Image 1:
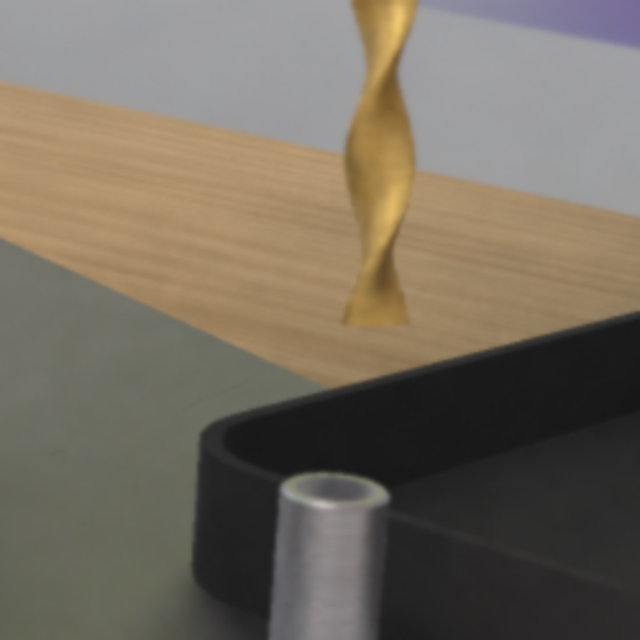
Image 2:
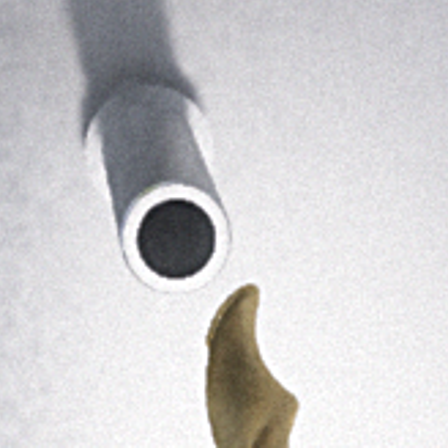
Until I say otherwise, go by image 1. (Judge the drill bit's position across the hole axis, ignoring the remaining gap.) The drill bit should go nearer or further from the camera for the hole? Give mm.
Further, 0.6 mm.

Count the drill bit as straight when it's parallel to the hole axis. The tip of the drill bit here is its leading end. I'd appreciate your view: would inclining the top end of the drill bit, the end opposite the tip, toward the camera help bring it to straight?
Yes

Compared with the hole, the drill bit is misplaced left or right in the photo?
Right

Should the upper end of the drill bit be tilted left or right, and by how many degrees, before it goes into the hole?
Right, 3 degrees

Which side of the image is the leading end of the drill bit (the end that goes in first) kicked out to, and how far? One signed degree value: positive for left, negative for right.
-3°
